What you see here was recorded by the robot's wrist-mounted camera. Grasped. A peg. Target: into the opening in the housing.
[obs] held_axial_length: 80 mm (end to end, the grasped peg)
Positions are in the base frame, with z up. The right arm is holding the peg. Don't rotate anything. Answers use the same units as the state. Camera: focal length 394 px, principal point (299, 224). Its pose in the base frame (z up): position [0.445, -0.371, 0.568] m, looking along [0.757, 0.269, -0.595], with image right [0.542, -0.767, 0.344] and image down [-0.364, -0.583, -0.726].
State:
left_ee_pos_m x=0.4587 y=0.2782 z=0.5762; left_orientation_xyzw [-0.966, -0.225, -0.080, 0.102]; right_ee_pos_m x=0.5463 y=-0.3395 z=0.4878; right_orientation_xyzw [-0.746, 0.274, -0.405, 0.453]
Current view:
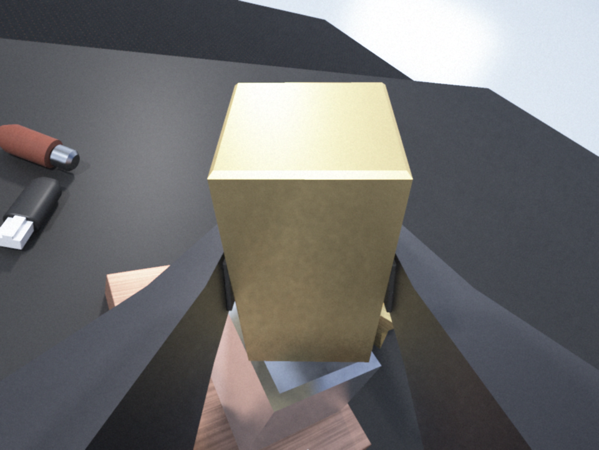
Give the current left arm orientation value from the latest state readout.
[-0.966, -0.225, -0.080, 0.102]
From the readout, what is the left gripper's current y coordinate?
0.2782
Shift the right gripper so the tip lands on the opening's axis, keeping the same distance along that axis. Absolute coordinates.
x=0.5507 y=-0.3392 z=0.4878
